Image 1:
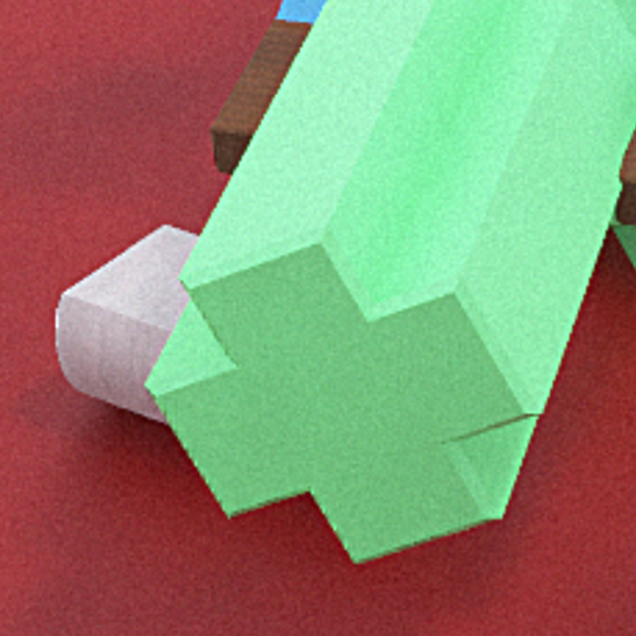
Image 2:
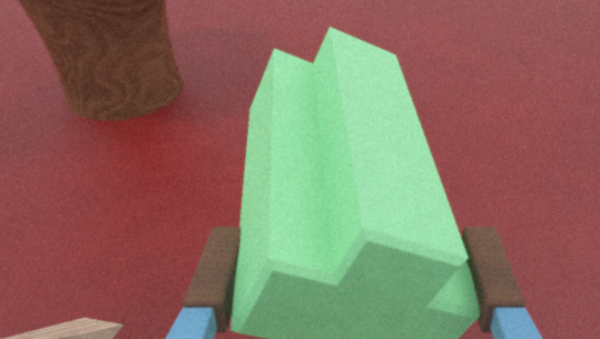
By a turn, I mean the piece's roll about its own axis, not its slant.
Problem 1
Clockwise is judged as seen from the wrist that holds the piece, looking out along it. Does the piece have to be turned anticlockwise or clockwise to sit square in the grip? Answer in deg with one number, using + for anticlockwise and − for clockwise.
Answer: 26
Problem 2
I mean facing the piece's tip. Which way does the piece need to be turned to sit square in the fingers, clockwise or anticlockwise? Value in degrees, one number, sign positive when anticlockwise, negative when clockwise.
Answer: -26
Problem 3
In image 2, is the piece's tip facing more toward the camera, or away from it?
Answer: away
